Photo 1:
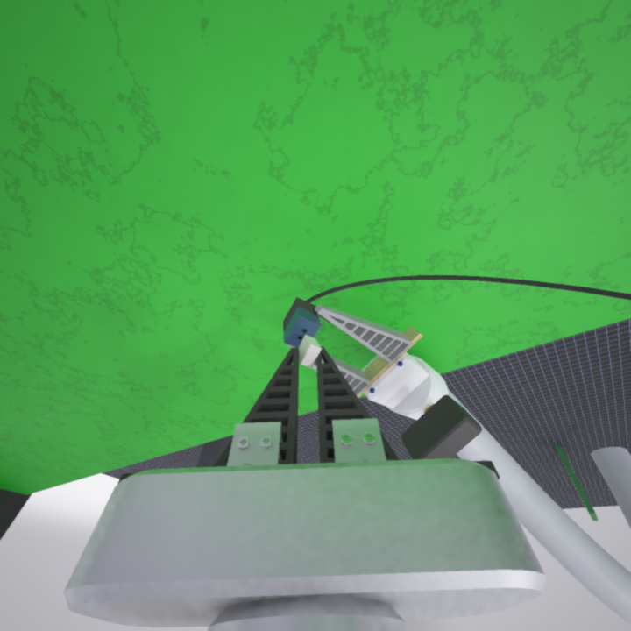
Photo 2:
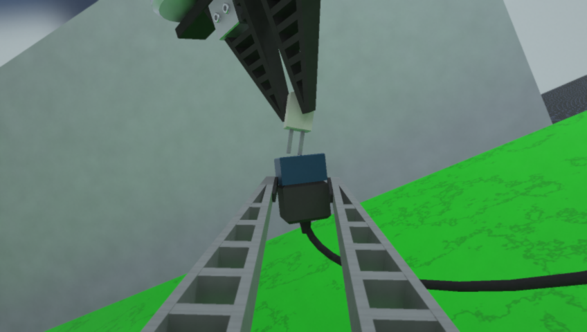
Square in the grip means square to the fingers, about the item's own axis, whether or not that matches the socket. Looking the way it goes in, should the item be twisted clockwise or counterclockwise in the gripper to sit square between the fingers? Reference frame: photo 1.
It should be twisted counterclockwise in the gripper.
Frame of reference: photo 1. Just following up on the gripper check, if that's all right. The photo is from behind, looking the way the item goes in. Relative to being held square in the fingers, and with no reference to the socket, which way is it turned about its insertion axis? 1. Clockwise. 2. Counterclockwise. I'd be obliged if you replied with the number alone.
1
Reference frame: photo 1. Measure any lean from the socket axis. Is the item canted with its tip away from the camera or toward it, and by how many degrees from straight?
Tip away from the camera, 12°
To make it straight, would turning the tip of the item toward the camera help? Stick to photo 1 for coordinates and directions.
Yes
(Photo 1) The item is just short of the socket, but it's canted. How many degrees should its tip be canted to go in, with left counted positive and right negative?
-7°
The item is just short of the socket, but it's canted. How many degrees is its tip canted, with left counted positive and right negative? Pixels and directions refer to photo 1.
+7°
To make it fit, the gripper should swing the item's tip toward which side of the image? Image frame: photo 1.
Right
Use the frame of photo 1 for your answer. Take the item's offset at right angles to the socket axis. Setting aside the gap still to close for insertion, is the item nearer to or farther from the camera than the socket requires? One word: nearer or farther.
farther
